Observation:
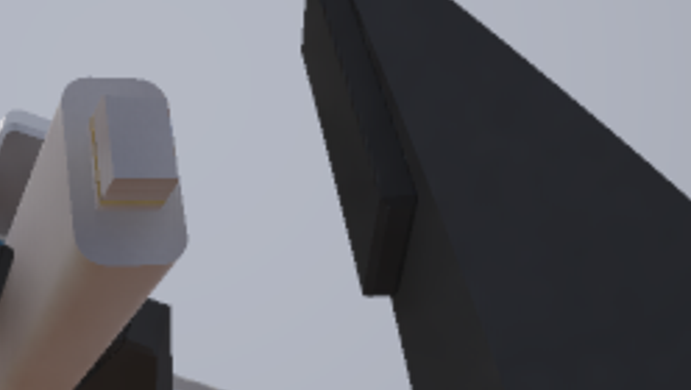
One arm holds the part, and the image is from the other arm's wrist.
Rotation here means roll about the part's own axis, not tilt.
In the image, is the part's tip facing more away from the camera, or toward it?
toward
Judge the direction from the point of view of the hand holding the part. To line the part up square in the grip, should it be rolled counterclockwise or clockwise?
counterclockwise
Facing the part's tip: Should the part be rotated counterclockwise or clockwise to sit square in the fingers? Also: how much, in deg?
clockwise, 21°
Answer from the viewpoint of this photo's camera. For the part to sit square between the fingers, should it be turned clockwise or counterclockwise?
clockwise
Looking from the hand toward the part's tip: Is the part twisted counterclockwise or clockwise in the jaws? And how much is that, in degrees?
clockwise, 21°
